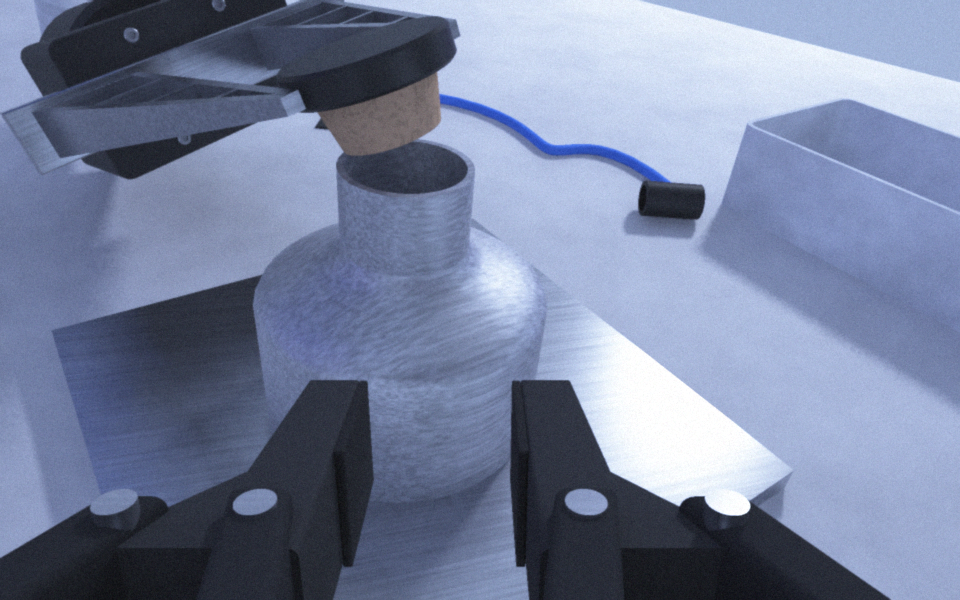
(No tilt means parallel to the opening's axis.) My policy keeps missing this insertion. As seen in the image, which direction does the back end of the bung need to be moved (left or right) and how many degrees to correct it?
Right, 20 degrees
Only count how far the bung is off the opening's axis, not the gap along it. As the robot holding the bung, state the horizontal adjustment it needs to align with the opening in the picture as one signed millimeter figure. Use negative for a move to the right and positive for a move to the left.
-3.9 mm
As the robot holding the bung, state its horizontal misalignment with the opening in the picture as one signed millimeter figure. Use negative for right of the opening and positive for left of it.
+3.9 mm
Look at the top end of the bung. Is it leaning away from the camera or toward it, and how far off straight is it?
Away from the camera, 6 degrees
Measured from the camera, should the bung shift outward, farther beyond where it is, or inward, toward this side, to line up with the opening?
Inward
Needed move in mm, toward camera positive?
4.7 mm
